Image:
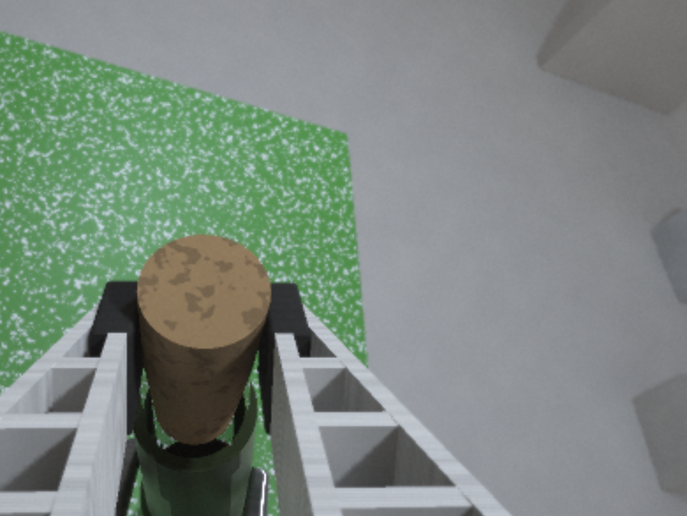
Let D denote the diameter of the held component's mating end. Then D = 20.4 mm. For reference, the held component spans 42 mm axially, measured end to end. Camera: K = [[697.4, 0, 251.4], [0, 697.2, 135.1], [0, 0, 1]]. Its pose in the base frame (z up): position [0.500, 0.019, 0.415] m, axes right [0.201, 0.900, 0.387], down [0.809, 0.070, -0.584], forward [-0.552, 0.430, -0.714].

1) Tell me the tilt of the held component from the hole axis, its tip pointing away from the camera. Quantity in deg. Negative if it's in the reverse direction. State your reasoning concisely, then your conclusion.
Tip at [194, 404]
30 mm back along its center line: [201, 325]
If it were straight, that would be at [191, 325]
The difference has a component of 1.1 px towards the camera
At about 5.11 px/mm, that's 1.1 / 5.11 = 0.2 mm
Its back end leans asin(0.2 / 30) = 0° that way
Answer: 0
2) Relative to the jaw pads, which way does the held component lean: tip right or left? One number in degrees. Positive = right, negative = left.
-2
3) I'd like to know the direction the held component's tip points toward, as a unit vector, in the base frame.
[0.18, 0.26, -0.95]
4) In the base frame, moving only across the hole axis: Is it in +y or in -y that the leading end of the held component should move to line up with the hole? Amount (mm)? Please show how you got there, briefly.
Move right ≈ 0.0 mm, along [0.11, 0.93, 0.34]
Move away from the camera ≈ -0.1 mm, along [-0.97, 0.17, -0.15]
y: 0.0 × 0.93 + -0.1 × 0.17 = 0.0 mm
Answer: 0.0 mm
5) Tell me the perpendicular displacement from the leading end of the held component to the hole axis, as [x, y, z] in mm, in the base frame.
[0.1, 0.0, 0.0]
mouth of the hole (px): [194, 406]
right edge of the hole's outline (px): [245, 401]
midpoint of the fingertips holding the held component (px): [201, 327]
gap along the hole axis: 0.6 mm
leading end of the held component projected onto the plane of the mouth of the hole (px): [194, 405]
